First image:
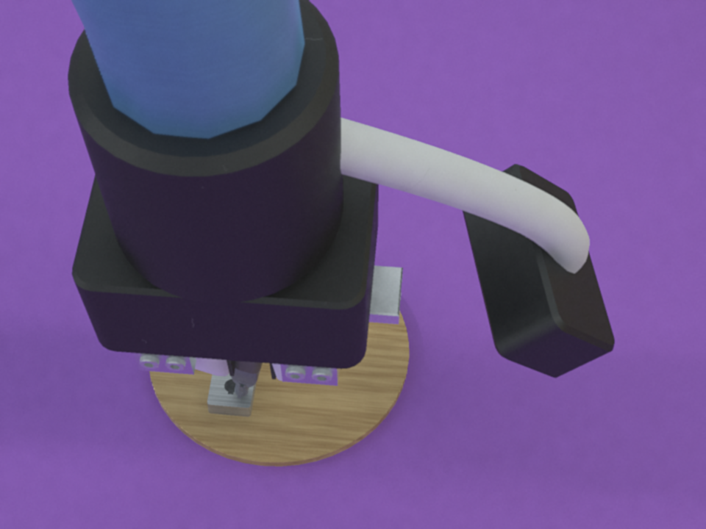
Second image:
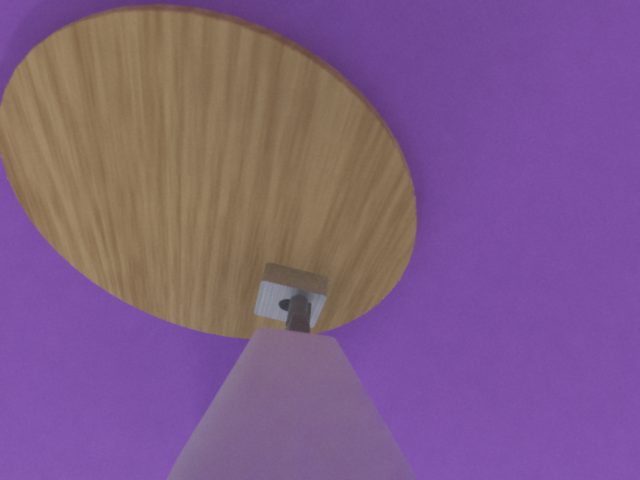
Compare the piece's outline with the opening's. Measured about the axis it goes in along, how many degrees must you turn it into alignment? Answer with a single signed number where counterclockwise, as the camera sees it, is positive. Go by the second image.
+7 degrees

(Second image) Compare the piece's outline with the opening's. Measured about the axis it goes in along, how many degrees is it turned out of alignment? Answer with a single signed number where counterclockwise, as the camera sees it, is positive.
-7 degrees

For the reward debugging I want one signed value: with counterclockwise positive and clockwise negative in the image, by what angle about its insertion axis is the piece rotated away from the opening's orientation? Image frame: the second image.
-7°

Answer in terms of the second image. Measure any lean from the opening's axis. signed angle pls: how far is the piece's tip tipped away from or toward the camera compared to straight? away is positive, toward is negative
+9°

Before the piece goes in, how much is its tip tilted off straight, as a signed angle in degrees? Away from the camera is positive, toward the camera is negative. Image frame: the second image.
+9°

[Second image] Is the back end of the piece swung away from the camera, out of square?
No

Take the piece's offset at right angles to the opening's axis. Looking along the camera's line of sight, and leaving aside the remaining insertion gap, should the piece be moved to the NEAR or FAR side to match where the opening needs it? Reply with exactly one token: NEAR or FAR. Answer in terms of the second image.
FAR

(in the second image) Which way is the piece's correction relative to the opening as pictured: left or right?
Left

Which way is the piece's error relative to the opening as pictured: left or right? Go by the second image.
Right

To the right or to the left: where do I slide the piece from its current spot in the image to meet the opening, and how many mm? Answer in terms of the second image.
To the left, 2.4 mm
